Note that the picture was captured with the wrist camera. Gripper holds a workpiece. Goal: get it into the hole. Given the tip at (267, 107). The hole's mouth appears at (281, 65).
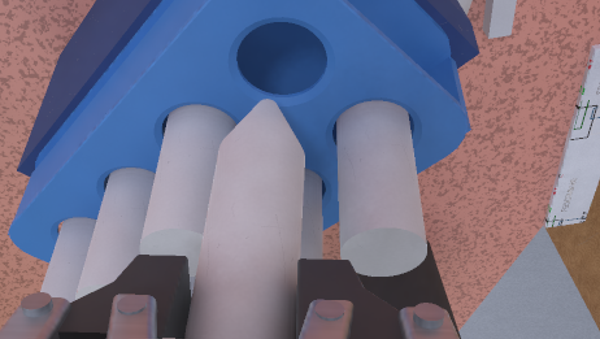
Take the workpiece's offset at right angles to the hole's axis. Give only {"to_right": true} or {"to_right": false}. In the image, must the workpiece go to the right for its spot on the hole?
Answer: {"to_right": true}

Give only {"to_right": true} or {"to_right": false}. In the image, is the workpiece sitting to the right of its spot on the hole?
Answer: {"to_right": false}

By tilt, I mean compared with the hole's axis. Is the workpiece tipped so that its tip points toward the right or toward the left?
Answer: Its tip points toward the right.

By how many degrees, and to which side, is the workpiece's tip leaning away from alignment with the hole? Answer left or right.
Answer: 2 degrees, right

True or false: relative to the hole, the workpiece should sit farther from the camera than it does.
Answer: False

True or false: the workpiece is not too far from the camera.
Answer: False

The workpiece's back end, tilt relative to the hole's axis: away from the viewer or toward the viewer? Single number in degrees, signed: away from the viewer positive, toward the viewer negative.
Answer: -1

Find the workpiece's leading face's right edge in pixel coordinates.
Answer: (277, 107)

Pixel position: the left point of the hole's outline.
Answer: (236, 62)

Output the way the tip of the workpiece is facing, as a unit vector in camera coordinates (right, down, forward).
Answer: [0.07, -0.79, 0.61]

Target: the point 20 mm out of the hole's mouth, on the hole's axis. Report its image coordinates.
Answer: (278, 119)

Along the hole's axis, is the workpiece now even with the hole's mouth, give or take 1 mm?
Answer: no

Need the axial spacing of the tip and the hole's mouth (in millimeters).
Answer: 6 mm

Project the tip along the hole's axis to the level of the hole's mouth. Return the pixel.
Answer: (268, 90)

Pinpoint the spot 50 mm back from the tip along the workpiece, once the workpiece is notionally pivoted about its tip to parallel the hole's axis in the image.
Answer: (255, 271)
